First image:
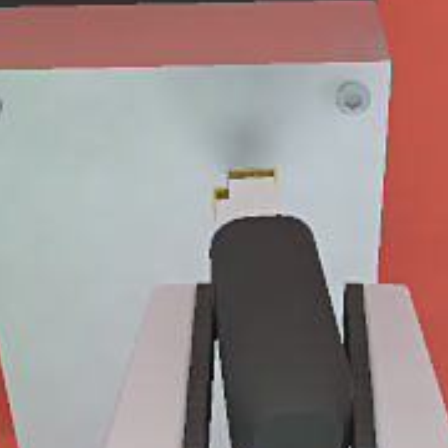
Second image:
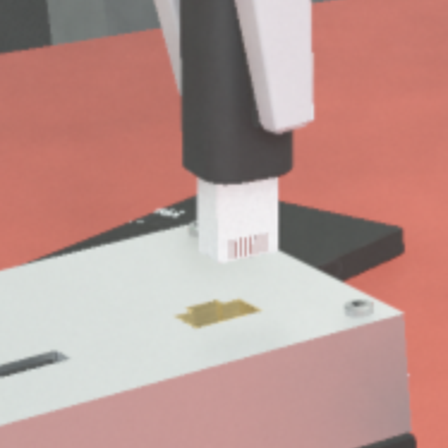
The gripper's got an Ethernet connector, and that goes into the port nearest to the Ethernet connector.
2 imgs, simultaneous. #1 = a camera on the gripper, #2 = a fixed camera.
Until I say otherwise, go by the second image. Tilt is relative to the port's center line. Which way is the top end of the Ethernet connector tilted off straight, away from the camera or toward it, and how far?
Toward the camera, 2.2 degrees
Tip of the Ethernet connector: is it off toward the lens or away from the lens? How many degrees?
Away from the lens, 2.2°
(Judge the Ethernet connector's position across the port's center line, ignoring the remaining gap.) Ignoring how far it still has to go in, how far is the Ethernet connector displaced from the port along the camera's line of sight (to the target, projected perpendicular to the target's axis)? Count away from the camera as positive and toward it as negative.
+3 mm
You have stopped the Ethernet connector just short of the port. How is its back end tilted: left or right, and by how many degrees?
Right, 4.5°
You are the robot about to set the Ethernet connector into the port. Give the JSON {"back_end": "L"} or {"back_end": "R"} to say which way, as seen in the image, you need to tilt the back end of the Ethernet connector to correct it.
{"back_end": "L"}
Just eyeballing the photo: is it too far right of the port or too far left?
It's too far right.
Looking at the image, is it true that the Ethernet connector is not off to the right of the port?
No
